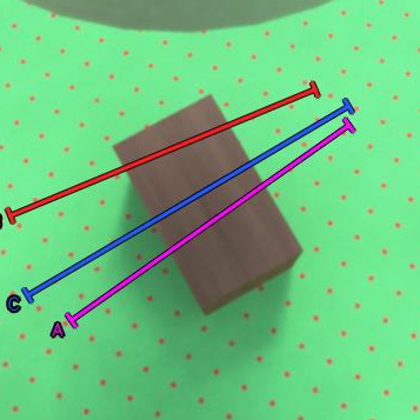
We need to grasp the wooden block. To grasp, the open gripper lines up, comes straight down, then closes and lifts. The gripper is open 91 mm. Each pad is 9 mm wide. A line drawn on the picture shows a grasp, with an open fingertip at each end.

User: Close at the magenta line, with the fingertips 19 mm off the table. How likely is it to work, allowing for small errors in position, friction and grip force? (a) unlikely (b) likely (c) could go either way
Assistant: b
